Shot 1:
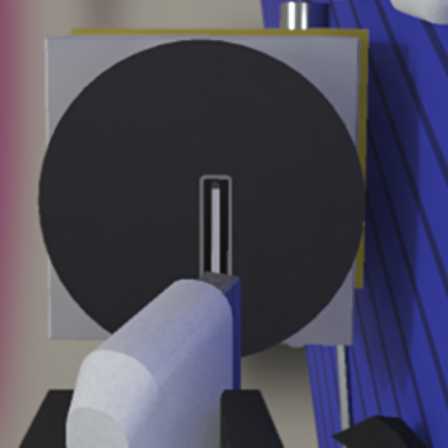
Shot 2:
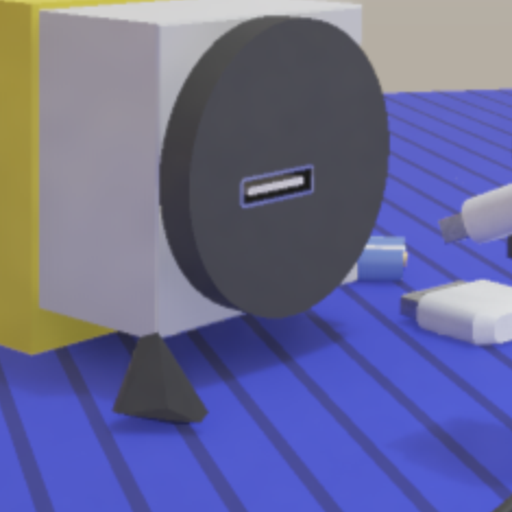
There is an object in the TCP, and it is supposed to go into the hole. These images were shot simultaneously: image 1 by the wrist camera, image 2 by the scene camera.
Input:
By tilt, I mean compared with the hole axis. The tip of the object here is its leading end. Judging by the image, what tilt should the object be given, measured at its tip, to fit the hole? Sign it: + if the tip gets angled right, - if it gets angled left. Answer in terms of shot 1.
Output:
-23.8°
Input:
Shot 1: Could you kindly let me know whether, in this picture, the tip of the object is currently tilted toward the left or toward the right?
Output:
The tip is tilted toward the right.
